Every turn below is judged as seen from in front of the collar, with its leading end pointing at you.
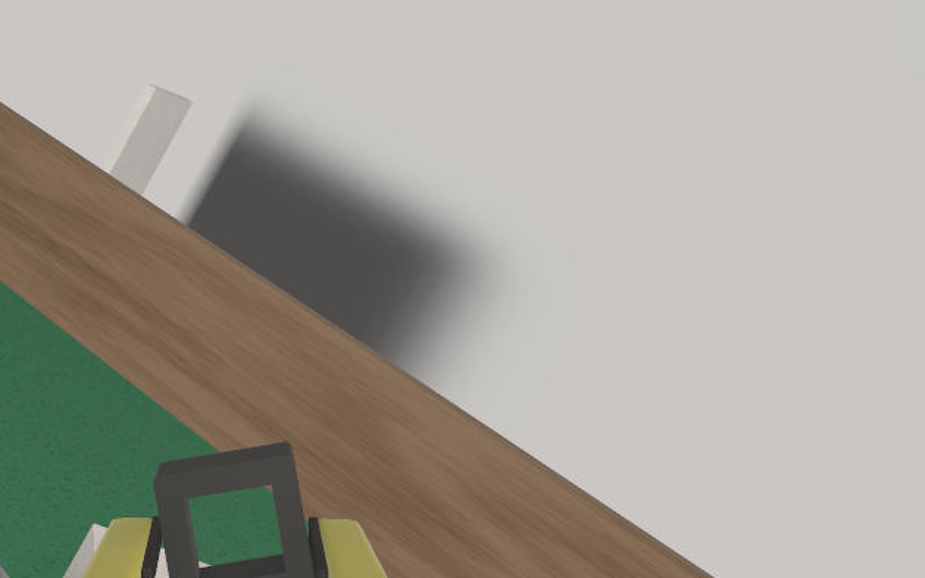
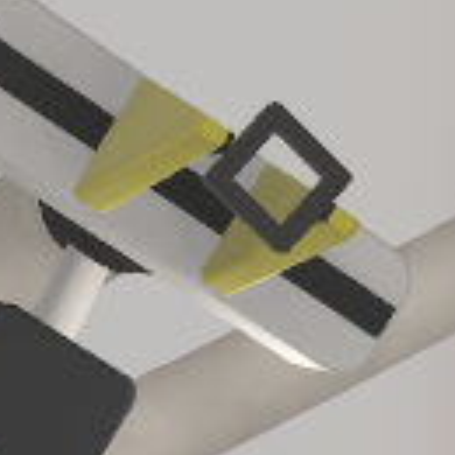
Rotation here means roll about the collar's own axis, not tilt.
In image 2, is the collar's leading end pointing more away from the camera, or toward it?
Toward
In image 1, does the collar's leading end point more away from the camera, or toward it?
Away
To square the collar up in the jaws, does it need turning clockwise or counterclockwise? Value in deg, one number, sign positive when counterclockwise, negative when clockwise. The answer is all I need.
10
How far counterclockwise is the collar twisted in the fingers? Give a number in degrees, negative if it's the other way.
-10
